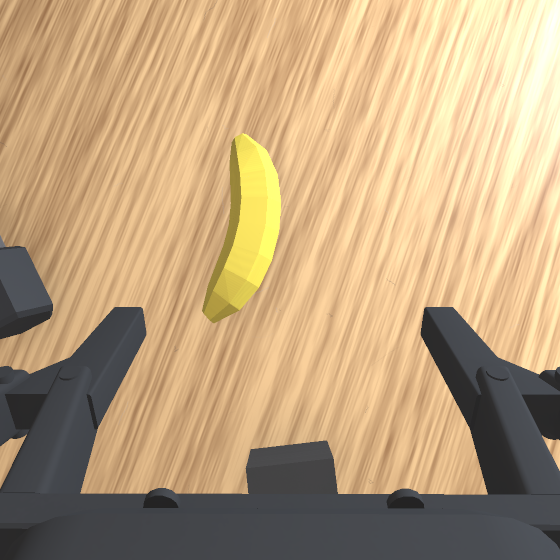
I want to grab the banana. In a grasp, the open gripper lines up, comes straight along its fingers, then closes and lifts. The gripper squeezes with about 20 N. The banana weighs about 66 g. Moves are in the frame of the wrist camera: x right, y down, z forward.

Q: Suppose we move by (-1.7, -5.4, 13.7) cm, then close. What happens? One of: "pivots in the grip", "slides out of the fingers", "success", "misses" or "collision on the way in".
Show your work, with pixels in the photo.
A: Open fingertips: (184, 209) and (321, 209)
Their height above the table: 3.9 cm
Way in: clear.
Between the pads: nothing. They close 0.9 cm short of it.
Answer: misses

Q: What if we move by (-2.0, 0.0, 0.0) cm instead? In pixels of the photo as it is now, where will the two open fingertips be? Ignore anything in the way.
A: (77, 321) and (354, 321)

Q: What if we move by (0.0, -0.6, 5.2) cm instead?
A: (182, 295) and (382, 295)
